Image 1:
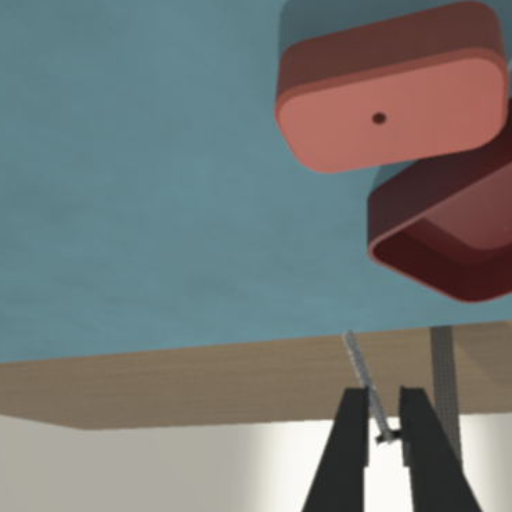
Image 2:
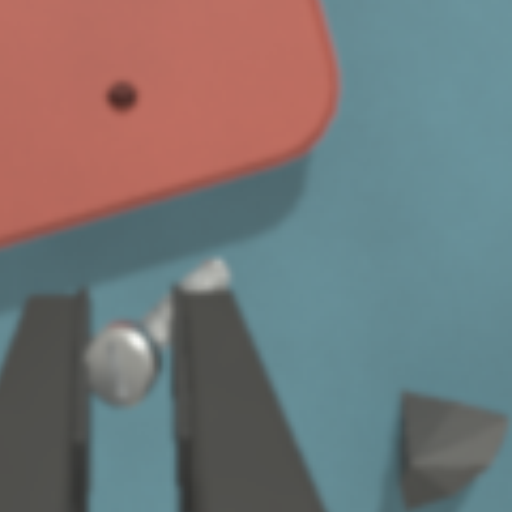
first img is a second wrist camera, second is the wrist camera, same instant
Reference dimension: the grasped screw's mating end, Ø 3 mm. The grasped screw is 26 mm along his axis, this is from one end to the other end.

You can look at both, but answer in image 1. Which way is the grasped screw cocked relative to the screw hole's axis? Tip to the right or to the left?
Left
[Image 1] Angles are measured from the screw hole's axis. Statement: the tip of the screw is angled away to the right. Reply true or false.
false
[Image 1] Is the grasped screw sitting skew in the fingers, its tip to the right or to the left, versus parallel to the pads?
Left
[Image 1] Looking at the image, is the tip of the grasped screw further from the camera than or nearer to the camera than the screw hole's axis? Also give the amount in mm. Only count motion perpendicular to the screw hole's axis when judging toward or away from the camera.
Nearer, 6.4 mm
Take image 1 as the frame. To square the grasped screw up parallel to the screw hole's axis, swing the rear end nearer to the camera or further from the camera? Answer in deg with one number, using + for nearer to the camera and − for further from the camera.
0
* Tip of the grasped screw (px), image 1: [347, 333]
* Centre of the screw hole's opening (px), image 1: [379, 118]
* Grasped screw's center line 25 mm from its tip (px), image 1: [387, 437]
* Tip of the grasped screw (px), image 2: [214, 275]
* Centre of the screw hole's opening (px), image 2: [122, 97]
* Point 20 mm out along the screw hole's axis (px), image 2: [122, 119]
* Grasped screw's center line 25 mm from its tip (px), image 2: [122, 363]
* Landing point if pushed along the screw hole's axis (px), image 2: [182, 140]
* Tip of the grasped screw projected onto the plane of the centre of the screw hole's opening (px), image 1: [350, 101]
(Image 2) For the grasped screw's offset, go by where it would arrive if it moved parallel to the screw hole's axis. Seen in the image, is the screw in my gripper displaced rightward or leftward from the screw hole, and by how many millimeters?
Rightward, 8.8 mm
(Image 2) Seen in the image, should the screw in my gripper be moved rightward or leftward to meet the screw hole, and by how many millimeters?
Leftward, 8.8 mm
